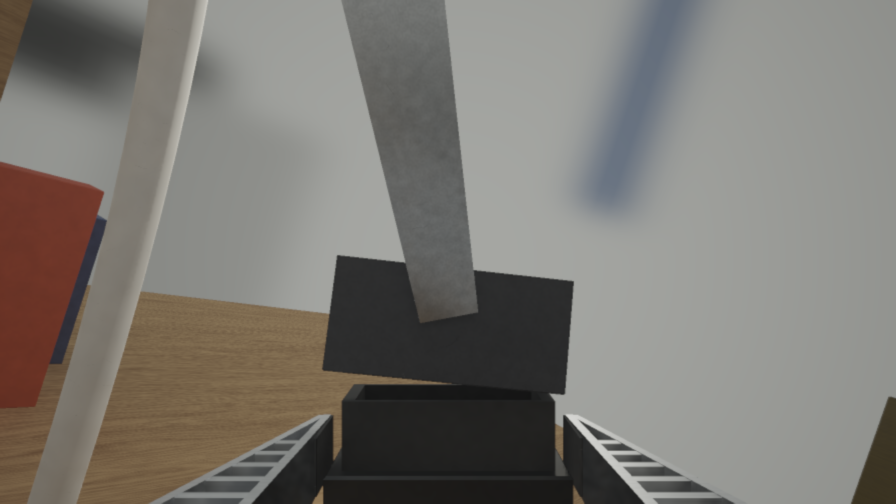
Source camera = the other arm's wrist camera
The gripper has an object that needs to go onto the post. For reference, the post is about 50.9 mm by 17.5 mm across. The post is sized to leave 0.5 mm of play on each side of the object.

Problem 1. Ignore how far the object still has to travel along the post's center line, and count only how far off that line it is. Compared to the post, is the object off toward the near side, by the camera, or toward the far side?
Toward the near side, 7 mm.
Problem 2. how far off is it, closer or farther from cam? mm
closer, 7 mm
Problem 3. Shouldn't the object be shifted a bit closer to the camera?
No
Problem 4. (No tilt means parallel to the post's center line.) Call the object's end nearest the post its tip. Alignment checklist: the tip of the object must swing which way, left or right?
right
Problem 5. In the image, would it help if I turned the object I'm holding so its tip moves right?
Yes
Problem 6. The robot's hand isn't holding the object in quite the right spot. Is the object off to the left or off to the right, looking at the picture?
It's off to the left.
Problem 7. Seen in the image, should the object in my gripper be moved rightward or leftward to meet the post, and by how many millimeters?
Rightward, 1 mm
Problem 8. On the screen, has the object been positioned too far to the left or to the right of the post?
It has been positioned too far to the left.
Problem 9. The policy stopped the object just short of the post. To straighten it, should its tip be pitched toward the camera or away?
Its tip should be pitched away from the camera.
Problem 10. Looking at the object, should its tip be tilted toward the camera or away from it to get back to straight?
away
